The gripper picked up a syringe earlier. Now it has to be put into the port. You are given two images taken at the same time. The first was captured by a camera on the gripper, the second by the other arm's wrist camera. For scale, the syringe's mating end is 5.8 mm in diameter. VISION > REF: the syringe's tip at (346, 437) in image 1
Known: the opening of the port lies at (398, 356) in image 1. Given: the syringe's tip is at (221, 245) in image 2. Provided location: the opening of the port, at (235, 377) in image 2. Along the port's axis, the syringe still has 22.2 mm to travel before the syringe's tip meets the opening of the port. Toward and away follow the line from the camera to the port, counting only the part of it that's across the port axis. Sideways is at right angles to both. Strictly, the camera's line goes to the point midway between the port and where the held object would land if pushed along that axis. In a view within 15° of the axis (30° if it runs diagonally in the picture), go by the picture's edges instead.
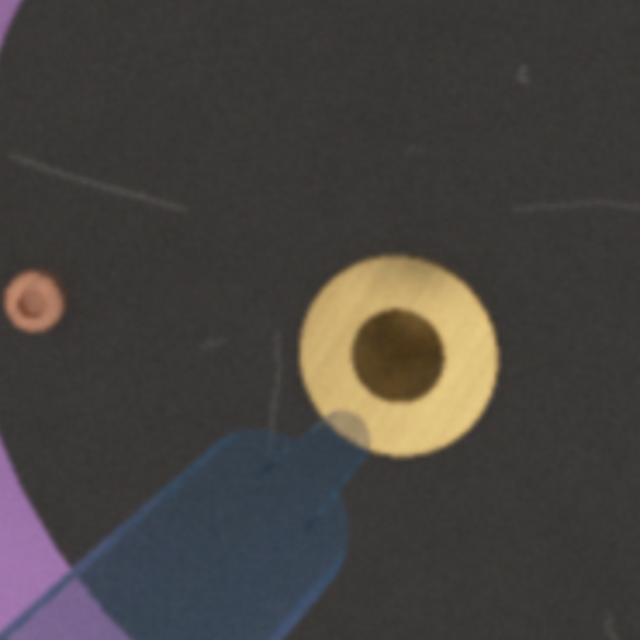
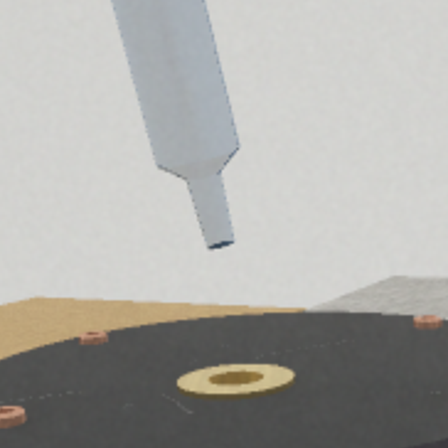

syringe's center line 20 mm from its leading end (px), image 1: (233, 551)
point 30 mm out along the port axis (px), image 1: (327, 499)
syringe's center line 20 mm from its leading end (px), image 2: (189, 122)
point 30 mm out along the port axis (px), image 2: (223, 196)
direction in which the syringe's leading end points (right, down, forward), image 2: [0.21, 0.92, 0.32]
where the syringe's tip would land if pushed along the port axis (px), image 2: (230, 376)
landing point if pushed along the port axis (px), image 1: (395, 339)

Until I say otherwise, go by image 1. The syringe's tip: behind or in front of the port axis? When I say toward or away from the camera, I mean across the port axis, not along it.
in front

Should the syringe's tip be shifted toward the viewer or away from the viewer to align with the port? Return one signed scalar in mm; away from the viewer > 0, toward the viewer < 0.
+1.4

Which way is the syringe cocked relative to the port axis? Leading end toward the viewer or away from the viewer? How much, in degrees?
6° toward

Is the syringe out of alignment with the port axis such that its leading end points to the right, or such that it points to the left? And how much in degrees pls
10° right

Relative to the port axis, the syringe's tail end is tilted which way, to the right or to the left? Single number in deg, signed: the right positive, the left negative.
-10
